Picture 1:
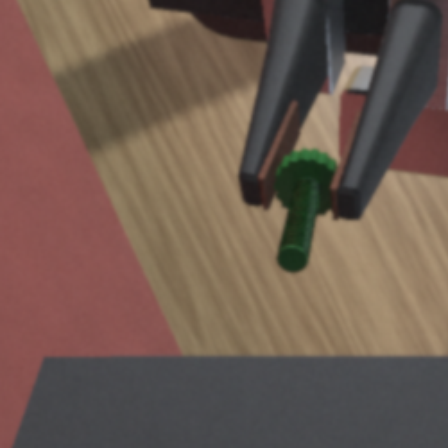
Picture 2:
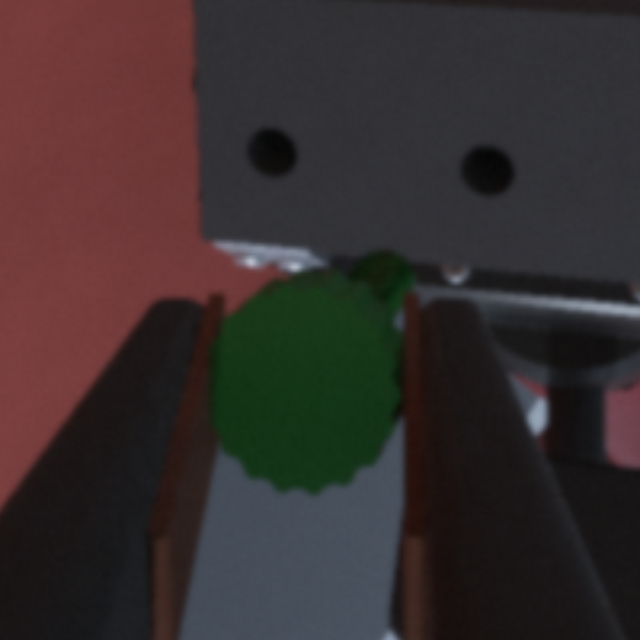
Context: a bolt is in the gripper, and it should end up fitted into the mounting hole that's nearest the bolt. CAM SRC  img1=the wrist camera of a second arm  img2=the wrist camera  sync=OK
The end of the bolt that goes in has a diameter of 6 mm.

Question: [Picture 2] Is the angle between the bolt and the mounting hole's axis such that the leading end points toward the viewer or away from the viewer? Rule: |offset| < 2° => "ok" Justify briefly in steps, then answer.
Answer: If it were straight, the bolt would be seen about 32° from end-on
It's seen about 16° from end-on
Its rear end leans 32 - 16 = 16° toward the viewer, so its leading end points away from the viewer
Answer: Away
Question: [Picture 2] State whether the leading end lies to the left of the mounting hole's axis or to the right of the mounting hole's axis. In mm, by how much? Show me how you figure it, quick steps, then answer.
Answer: Leading end at (385, 279), mounting hole at (487, 171)
Gap along the axis ≈ 30.2 mm
Pushed straight in, it lands at (438, 146)
Its miss has a component of 54.7 px to the left
Scale that way ≈ 8.55 px/mm
Offset = 54.7 / 8.55 = 6.4 mm
Answer: Left, 6.4 mm
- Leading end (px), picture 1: (292, 260)
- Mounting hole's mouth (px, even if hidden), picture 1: (315, 401)
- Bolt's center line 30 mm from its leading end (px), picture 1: (308, 185)
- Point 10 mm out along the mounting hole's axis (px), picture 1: (318, 346)
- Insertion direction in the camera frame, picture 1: [0.01, 0.75, -0.66]
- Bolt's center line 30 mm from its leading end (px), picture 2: (311, 374)
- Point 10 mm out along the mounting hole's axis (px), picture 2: (475, 210)
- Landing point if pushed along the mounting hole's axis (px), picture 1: (277, 410)
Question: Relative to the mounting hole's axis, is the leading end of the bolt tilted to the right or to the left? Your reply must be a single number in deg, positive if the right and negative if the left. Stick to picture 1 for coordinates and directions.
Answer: -3
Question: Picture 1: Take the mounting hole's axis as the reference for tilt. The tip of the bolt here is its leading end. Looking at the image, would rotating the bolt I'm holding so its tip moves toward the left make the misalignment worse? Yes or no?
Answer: Yes
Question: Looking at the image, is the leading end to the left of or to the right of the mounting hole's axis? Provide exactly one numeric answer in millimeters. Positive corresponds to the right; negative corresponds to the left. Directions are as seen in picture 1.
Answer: -5.6
